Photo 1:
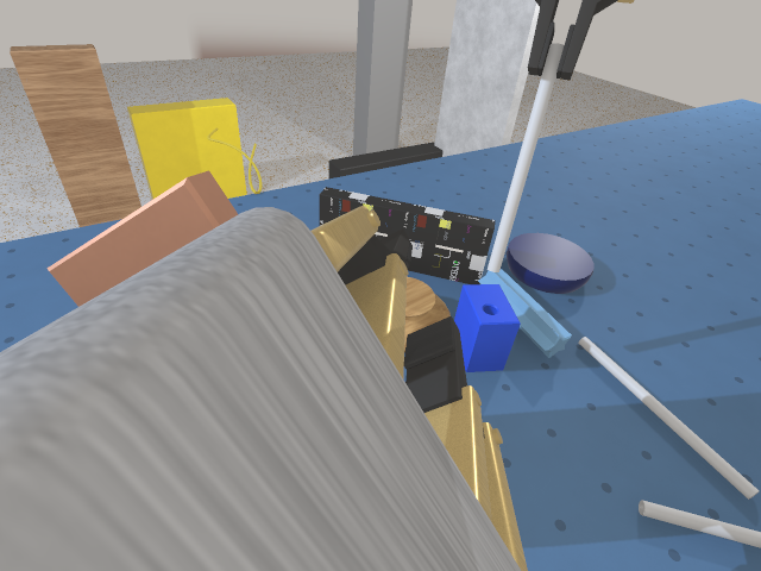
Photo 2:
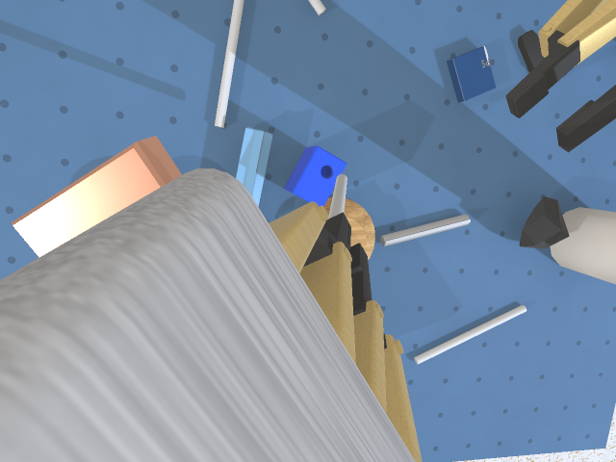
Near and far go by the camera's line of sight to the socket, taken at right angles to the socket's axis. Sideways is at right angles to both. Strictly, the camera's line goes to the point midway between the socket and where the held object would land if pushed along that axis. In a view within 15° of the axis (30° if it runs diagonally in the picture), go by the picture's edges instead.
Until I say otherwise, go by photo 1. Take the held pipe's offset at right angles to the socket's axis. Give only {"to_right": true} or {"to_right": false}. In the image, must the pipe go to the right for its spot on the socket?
{"to_right": true}
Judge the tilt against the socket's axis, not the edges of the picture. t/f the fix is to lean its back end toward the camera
true
